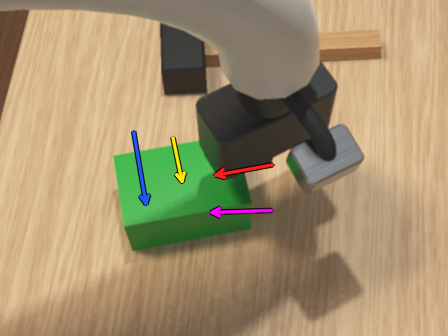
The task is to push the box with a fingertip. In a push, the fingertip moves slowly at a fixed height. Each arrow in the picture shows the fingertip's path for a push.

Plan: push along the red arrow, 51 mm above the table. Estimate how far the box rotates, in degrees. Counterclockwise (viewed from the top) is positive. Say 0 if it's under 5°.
0
